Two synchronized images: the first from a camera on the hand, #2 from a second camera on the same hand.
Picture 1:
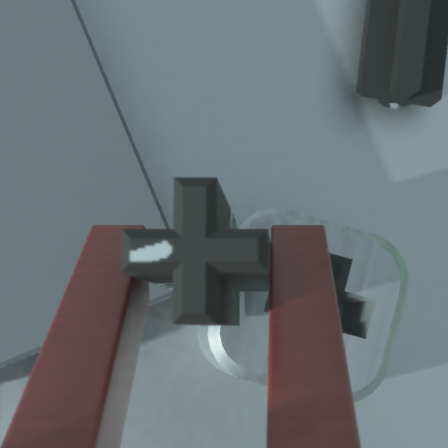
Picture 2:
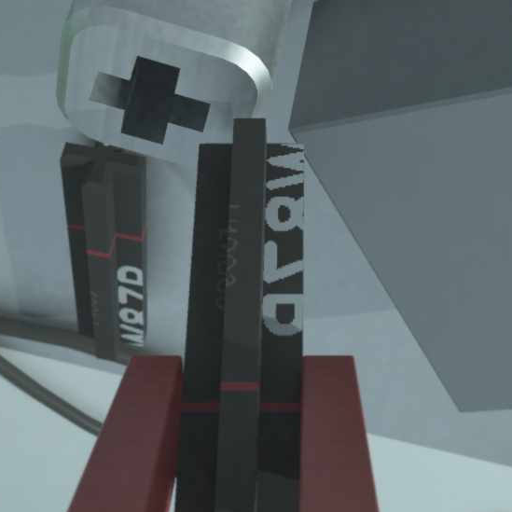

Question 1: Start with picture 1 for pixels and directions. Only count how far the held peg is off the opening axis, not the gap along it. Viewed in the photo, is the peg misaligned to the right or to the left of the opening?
Left
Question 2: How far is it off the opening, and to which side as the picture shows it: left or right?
15 mm to the left
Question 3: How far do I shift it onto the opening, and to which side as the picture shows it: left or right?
15 mm to the right
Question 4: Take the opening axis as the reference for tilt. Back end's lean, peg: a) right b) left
b
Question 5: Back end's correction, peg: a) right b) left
a
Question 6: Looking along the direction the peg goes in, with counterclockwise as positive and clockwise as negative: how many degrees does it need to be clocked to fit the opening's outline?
-15°
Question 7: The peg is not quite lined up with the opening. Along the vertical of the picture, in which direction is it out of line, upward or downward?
Upward
